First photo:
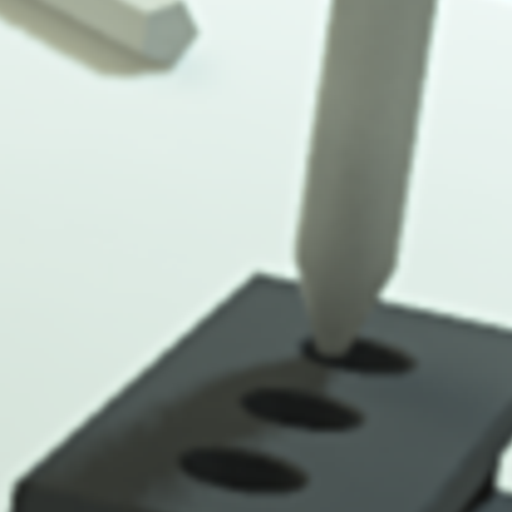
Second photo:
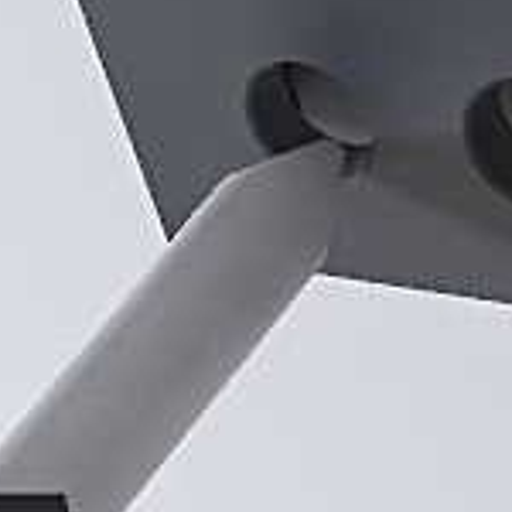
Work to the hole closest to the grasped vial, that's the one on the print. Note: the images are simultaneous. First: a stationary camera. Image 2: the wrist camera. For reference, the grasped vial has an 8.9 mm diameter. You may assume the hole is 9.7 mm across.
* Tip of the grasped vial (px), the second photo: x=330, y=151
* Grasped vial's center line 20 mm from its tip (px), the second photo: x=174, y=341
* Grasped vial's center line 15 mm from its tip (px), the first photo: x=356, y=179
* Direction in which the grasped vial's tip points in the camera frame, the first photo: [-0.13, 0.96, 0.25]
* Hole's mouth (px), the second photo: x=308, y=125
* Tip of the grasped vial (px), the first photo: x=330, y=352
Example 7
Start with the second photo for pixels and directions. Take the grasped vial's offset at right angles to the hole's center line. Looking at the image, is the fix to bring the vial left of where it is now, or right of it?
The fix is to bring it left.
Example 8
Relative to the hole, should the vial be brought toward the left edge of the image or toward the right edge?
It should be brought toward the left edge.
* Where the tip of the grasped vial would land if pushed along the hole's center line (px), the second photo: x=331, y=150
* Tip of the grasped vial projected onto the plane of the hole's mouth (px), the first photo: x=330, y=353
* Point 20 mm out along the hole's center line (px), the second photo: x=149, y=314
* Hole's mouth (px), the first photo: x=356, y=354
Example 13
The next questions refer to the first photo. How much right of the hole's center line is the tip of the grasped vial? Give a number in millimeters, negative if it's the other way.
-2
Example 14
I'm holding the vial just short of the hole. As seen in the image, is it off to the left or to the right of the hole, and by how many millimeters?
To the left, 2 mm
